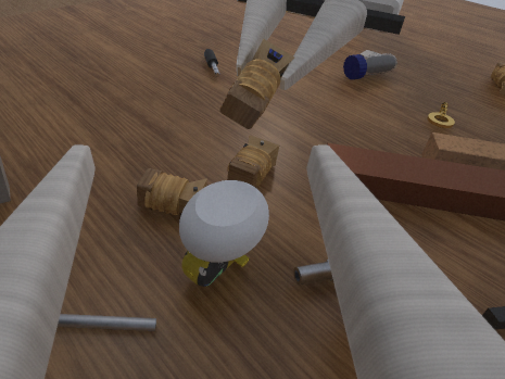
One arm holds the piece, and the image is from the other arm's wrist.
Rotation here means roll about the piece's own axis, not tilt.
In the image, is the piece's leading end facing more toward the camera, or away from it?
toward
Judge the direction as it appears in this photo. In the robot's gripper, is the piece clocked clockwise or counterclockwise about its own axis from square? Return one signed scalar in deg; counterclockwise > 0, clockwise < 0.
-22
